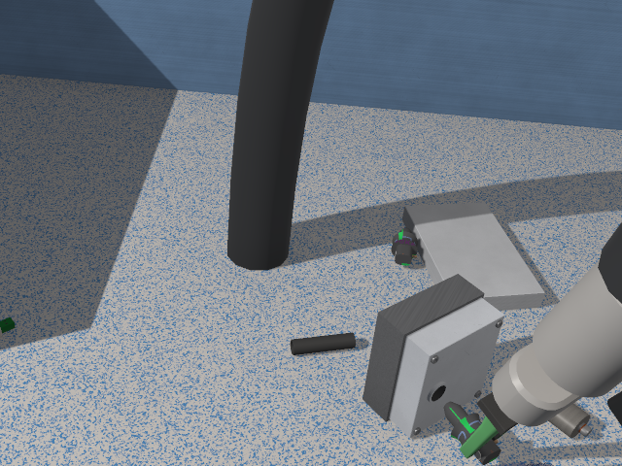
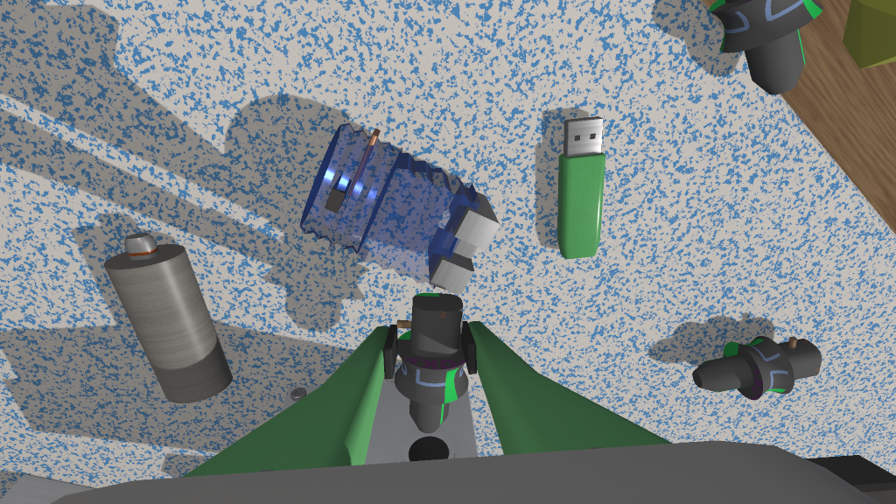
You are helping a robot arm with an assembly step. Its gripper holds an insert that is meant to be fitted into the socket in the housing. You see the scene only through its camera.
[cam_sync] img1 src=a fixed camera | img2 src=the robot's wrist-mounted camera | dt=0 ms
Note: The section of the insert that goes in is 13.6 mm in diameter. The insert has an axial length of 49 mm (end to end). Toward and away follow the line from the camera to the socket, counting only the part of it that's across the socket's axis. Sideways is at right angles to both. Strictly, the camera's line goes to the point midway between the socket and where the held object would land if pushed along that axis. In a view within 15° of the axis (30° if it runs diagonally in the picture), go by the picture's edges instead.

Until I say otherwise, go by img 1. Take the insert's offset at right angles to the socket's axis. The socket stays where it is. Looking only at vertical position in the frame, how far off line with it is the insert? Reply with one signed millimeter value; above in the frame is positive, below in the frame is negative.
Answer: -2 mm

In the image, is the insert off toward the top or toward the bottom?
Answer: Bottom

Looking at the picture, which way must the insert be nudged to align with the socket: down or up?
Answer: Up

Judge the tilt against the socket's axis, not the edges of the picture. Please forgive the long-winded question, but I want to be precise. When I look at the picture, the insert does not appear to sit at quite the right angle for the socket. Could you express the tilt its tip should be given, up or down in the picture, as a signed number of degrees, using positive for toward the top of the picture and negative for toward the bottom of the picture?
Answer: -8°

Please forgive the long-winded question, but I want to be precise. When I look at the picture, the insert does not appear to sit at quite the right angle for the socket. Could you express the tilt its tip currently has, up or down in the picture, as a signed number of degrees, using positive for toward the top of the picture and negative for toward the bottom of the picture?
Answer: +8°

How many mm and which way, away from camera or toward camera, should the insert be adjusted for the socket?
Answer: 2 mm toward the camera.

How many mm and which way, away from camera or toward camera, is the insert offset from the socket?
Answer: 2 mm away from the camera.

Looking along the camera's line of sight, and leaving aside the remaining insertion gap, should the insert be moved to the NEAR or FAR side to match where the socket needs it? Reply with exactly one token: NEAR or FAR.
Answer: NEAR
